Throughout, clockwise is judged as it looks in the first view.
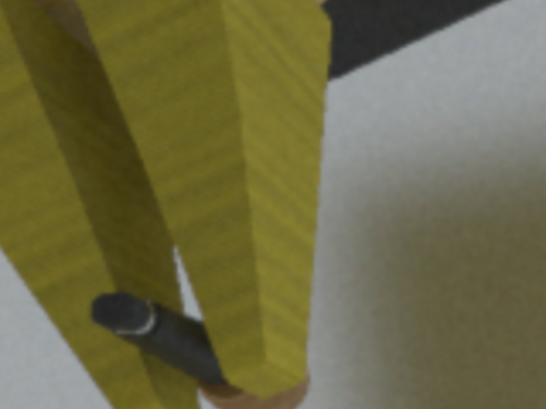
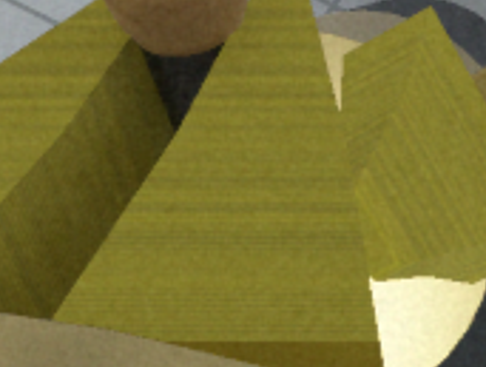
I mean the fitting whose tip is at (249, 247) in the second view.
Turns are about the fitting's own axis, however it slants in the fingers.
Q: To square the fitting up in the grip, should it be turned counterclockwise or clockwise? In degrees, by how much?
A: 18° counterclockwise

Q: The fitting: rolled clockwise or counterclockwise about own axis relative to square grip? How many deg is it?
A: 18° clockwise
